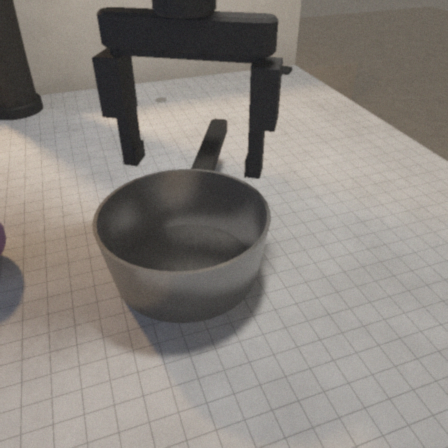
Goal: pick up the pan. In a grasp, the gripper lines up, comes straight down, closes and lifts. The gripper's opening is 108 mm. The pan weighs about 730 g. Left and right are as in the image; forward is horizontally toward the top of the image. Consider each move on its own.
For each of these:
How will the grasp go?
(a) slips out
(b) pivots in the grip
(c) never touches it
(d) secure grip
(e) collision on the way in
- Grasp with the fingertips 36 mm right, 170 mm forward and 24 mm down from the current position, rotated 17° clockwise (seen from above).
c
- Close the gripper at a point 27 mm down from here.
e
